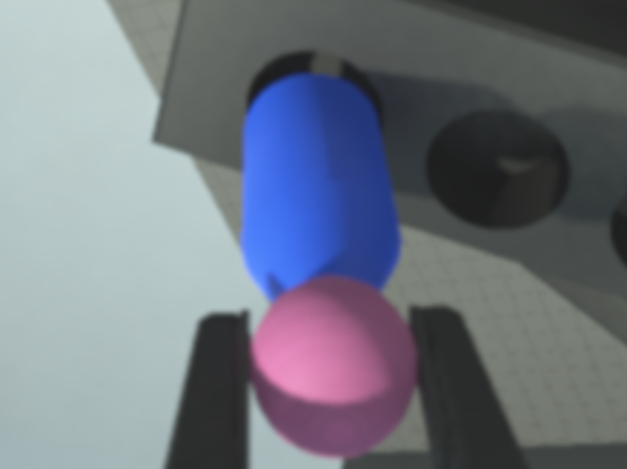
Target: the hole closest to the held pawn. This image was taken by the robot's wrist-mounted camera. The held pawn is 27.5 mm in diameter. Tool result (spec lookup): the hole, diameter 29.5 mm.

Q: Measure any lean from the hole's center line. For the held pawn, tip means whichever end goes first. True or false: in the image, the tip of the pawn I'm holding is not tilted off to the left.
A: False

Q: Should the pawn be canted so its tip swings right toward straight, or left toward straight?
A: Right

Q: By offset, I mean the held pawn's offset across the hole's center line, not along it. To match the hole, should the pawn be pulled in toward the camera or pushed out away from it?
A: Pulled in

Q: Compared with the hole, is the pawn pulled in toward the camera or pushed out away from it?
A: Pushed out
